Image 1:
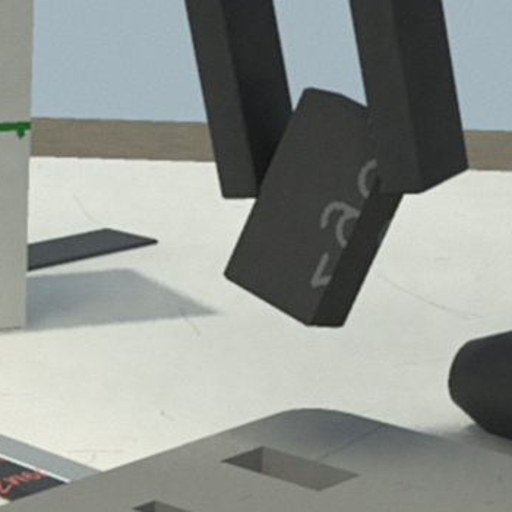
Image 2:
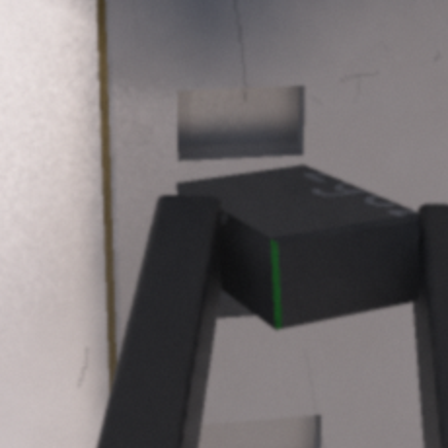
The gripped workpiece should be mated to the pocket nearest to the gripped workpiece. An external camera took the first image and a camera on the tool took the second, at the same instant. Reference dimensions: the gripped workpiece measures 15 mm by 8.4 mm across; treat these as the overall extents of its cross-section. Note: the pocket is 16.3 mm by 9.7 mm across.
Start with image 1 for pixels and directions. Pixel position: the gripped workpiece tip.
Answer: (281, 303)
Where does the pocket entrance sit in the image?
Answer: (290, 468)
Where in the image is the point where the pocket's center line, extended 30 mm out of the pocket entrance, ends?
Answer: (304, 250)
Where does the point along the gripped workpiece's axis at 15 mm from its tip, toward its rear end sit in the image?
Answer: (327, 200)
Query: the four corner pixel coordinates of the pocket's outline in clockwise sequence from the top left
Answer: (219, 461), (262, 445), (361, 475), (319, 491)
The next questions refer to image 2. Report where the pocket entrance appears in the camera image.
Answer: (241, 123)
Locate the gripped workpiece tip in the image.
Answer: (241, 209)
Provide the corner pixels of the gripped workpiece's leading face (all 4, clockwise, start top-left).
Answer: (179, 185), (298, 168), (301, 232), (183, 252)
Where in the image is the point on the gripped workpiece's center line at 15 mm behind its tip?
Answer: (296, 240)
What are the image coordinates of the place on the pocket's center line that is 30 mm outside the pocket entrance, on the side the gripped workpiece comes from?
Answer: (271, 230)
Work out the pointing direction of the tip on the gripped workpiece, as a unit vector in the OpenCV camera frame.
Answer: [-0.43, -0.06, 0.90]
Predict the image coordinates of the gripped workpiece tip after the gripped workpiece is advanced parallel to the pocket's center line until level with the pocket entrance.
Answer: (223, 131)
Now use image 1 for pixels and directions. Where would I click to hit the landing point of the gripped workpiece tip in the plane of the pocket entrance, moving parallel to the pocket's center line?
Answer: (271, 465)
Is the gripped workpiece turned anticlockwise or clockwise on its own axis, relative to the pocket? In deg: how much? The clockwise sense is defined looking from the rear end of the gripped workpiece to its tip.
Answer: 0 deg
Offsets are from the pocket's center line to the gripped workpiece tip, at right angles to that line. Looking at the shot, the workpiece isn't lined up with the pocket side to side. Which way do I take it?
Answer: Right
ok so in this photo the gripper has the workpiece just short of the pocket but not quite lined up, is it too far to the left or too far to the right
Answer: too far to the left
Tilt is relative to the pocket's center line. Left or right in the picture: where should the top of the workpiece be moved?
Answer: Left
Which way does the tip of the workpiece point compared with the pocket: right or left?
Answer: Left
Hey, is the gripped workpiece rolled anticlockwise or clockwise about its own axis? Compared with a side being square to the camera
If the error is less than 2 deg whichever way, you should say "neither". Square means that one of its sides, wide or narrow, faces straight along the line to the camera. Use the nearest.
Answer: clockwise
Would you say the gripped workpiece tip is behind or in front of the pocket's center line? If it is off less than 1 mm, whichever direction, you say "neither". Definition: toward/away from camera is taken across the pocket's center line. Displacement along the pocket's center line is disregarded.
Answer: neither
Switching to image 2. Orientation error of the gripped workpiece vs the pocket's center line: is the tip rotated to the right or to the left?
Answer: left
